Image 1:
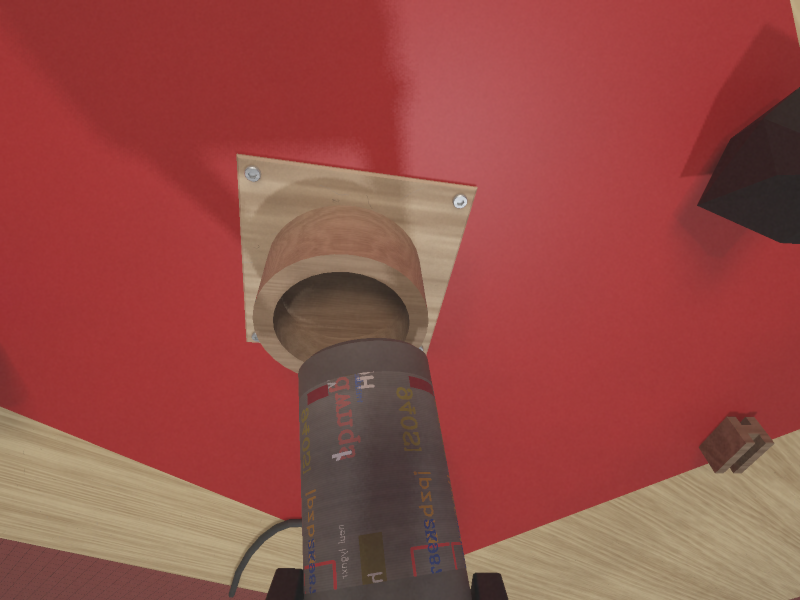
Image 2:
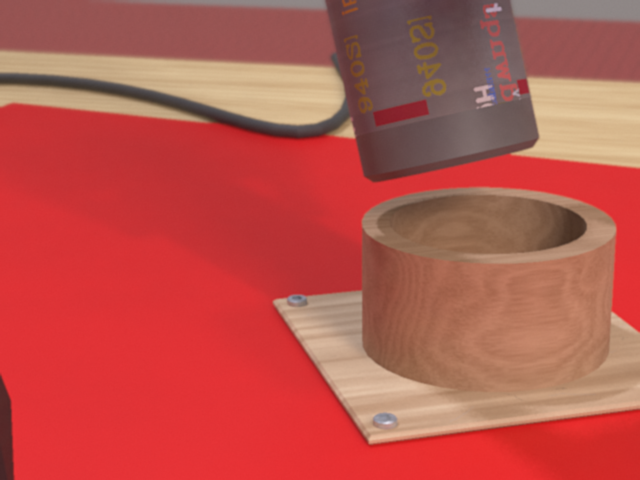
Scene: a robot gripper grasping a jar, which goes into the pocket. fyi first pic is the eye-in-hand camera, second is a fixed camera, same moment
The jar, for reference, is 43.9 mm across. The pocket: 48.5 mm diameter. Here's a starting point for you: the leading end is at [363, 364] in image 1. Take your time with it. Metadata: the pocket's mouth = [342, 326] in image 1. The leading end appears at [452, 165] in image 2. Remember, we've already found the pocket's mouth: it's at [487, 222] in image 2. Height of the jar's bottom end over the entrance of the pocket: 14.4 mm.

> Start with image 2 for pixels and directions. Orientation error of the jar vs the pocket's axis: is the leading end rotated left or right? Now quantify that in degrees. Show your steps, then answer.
Leading end at [452, 165]
30 mm back along its center line: [426, 44]
If it were straight, that would be at [455, 43]
The difference has a component of 29.1 px left
At about 4.16 px/mm, that's 29.1 / 4.16 = 7.0 mm
Its tail end leans asin(7.0 / 30) = 13° that way, so its leading end points right
So: Right, 13 degrees
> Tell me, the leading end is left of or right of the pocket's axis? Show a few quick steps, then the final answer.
Leading end at [452, 165], pocket at [487, 222]
Gap along the axis ≈ 14.4 mm
Pushed straight in, it lands at [451, 221]
Its miss has a component of 36.1 px left
Scale that way ≈ 4.06 px/mm
Offset = 36.1 / 4.06 = 8.9 mm
So: Left
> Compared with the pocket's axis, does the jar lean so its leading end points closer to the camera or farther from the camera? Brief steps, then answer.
If it were straight, the jar would be seen about 75° from end-on
It's seen about 89° from end-on
Its tail end leans 89 - 75 = 14° farther from the camera, so its leading end points closer to the camera
So: Closer
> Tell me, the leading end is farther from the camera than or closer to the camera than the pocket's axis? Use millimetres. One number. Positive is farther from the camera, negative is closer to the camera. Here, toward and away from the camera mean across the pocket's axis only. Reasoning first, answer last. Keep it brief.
Image 2: leading end at [452, 165], pocket at [487, 222]
Image 1: leading end at [363, 364], pocket at [342, 326]
Let g be the gap along the axis, d the offset away from image 2's camera, and s the offset to the right in image 2
s ≈ -8.9 mm
In image 2 it looks 13.9 mm out along the axis: 0.95 g + 0.3 d = 13.9
In image 1 it looks 12.9 mm out along the axis: 0.69 g + 0.66 d - 0.3 s = 12.9
Solving: g = 14.5 mm, d = 0.3 mm
So: 0.3
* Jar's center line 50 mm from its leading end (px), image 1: [380, 525]
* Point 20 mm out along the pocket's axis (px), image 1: [340, 368]
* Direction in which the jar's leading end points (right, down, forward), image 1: [-0.14, -0.85, 0.51]
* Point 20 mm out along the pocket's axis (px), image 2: [489, 143]
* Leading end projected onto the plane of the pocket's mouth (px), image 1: [363, 335]
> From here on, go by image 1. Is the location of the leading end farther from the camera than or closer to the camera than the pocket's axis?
Farther
